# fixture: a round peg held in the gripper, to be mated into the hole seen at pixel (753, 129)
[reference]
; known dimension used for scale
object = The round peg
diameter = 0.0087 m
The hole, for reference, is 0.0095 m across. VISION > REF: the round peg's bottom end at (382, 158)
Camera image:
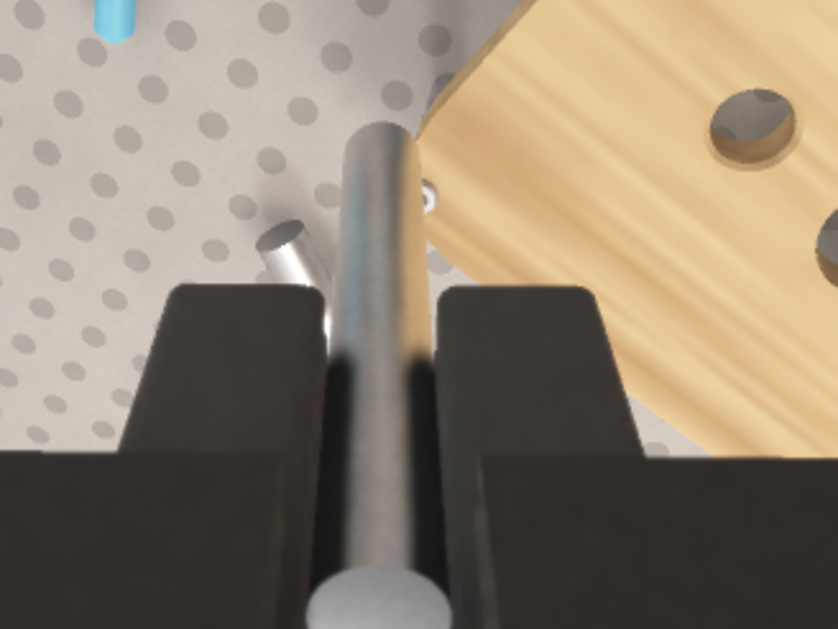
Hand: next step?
Swing the round peg's tail end 9° to the left and 6° further from the camera, pivoting on its leading end. Move the round peg 41.3 mm to the right. Then slide it straight in.
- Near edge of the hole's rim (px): (760, 91)
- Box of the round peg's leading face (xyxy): [343, 121, 420, 193]
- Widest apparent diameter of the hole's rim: 89 px
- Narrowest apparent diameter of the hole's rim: 73 px
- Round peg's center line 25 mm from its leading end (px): (381, 262)
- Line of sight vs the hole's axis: 28°
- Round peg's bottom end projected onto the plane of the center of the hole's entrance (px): (397, 112)
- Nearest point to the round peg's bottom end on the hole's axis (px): (762, 179)
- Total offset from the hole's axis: 41.3 mm
